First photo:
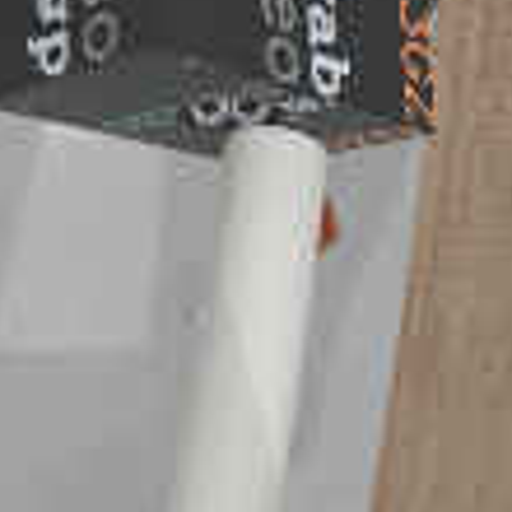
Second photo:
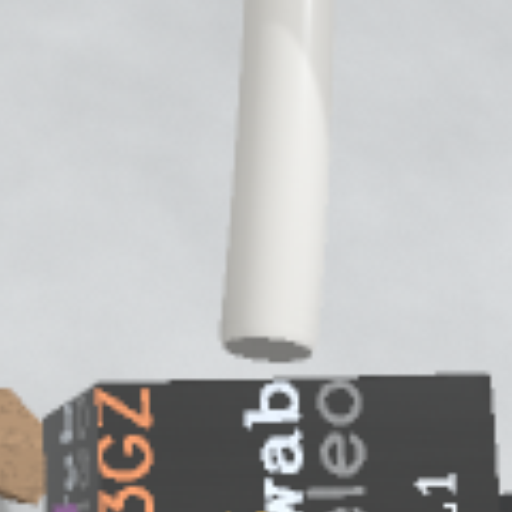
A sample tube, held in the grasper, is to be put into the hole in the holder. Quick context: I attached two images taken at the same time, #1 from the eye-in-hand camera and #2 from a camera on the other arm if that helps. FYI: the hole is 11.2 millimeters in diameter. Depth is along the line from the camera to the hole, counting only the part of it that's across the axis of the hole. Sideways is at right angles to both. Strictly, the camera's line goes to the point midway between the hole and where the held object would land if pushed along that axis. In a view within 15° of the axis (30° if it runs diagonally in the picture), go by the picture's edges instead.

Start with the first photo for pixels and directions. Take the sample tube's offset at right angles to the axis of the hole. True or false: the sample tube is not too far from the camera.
True
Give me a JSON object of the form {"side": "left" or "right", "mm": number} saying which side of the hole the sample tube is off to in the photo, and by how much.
{"side": "right", "mm": 4.3}
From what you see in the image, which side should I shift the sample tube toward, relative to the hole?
The left
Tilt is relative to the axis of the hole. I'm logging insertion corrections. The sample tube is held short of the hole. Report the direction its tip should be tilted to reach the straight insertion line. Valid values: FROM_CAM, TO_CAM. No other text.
TO_CAM
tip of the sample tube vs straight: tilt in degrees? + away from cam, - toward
+6°
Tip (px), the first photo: [277, 143]
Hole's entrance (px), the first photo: [231, 114]
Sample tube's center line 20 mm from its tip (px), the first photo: [250, 348]
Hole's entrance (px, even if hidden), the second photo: [260, 393]
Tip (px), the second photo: [267, 350]
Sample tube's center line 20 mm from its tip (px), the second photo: [281, 161]
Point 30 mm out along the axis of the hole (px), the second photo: [237, 111]
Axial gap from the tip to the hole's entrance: 3.6 mm
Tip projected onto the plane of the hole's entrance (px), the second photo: [270, 386]
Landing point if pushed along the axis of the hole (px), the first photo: [275, 106]
